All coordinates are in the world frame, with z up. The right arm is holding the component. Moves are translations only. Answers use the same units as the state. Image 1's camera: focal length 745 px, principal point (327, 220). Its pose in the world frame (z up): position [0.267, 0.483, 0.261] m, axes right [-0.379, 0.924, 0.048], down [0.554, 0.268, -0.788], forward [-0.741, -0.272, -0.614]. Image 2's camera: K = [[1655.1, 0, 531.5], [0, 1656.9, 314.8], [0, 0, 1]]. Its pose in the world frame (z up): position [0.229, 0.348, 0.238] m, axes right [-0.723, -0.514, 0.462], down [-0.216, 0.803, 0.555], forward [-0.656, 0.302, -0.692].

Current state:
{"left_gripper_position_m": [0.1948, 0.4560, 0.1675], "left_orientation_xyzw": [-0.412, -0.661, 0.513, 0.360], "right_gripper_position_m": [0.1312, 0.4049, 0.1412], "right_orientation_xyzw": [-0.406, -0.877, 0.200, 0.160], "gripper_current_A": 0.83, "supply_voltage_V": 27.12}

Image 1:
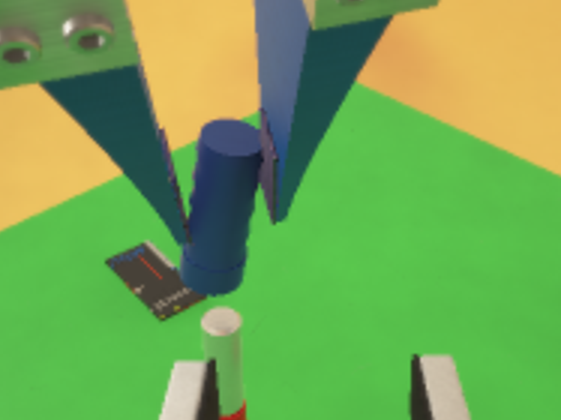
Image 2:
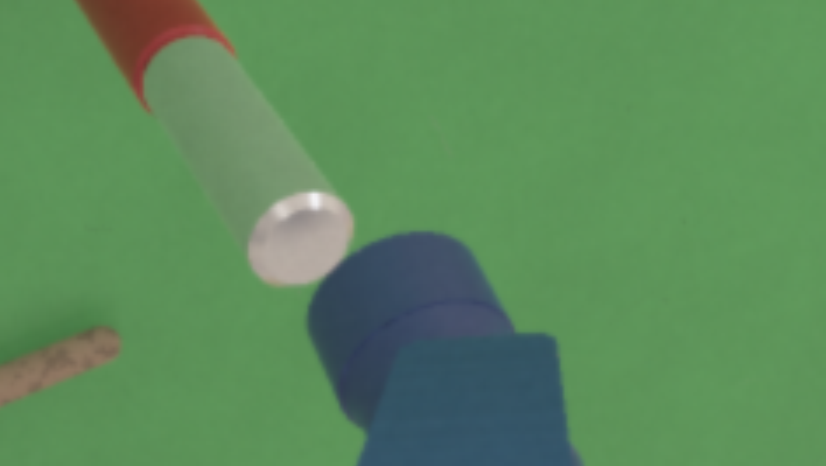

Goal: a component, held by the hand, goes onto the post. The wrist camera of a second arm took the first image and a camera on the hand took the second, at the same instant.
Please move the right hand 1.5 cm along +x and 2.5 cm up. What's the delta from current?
[0.0150, 0.0000, 0.0250]

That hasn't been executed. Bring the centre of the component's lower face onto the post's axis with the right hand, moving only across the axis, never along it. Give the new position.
[0.1331, 0.4084, 0.1412]
